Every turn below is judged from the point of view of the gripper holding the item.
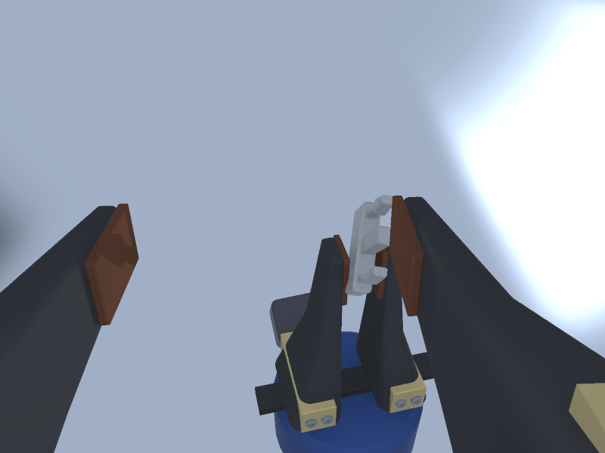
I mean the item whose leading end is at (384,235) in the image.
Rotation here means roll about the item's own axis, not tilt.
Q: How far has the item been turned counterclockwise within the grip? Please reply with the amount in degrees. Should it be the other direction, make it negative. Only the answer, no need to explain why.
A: 19
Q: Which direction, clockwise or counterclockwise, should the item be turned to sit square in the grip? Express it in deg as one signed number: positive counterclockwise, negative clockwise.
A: -19
